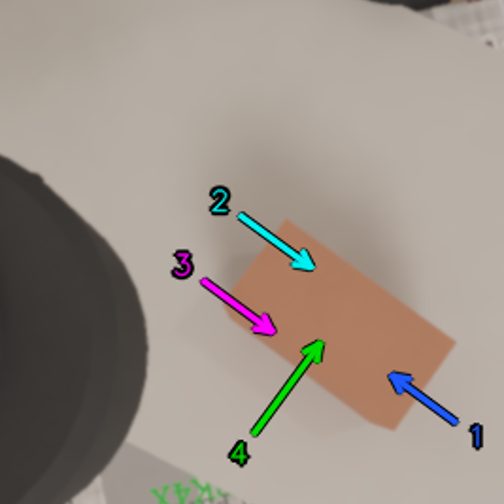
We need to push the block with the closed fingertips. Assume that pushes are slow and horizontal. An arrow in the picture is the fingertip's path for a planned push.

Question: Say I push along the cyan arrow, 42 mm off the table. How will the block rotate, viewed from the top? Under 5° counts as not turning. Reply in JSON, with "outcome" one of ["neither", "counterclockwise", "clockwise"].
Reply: {"outcome": "clockwise"}
